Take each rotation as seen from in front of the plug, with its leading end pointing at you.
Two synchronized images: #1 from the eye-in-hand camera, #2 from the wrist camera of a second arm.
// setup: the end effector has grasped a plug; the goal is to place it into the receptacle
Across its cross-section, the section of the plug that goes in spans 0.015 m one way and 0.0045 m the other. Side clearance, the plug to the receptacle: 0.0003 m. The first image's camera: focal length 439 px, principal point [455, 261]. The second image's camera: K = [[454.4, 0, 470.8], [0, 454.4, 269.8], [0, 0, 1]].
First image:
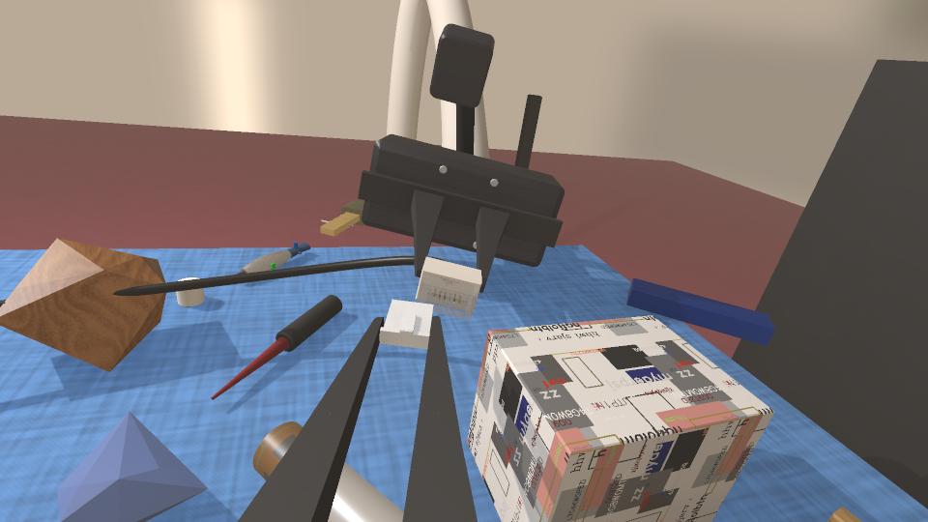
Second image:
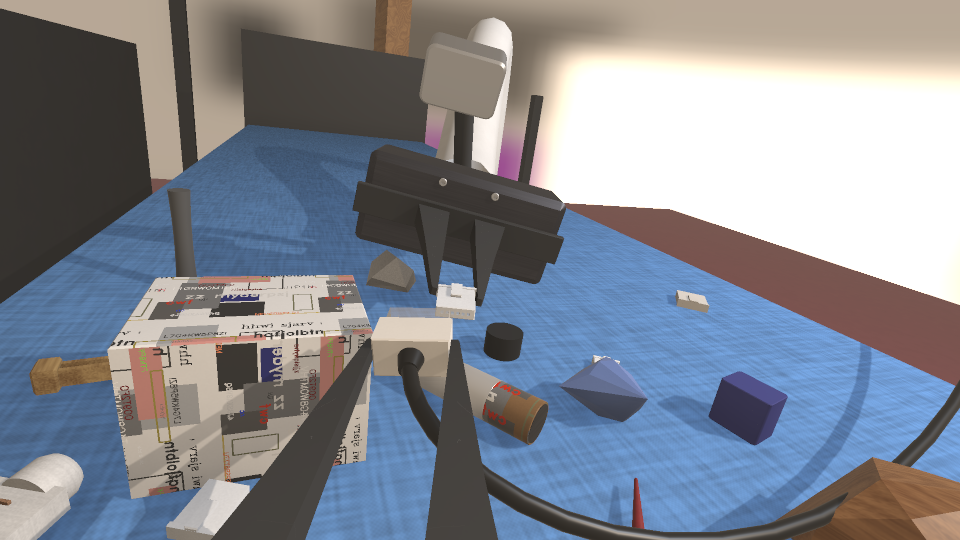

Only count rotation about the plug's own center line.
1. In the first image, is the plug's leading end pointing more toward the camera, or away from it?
away
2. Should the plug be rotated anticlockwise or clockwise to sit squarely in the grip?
clockwise
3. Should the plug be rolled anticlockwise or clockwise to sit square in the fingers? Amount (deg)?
clockwise, 9.1 deg
